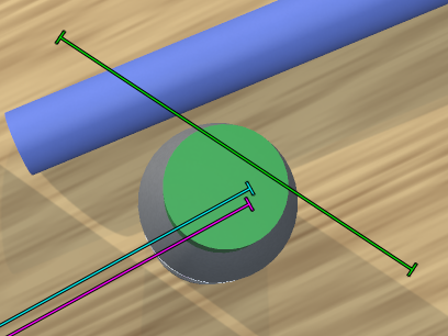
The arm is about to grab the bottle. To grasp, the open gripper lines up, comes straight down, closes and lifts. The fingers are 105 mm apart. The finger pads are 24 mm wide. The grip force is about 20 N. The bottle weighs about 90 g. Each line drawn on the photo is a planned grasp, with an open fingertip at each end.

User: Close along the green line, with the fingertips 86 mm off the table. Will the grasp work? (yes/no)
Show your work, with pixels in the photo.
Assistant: Open fingertips: (60, 37) and (412, 269)
Way in: clear.
The fingers overlap it by 22 mm from their tips.
Width at the pads: 31 mm
Once gripped, the pads press on it about 25° from head-on.
Weight: about 90 g
Center of mass: (212, 212), 7 mm horizontally from the middle of where it's gripped
The pads can hold that.
Answer: yes
